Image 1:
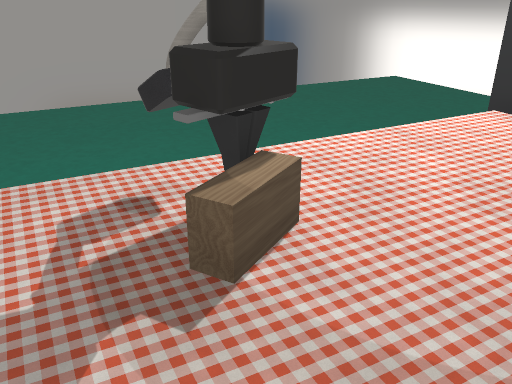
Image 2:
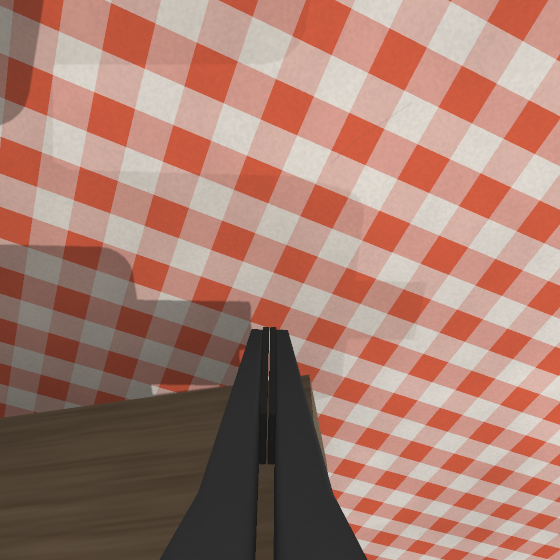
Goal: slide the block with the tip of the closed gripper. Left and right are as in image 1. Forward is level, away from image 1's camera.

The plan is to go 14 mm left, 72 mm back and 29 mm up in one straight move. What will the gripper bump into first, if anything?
The block
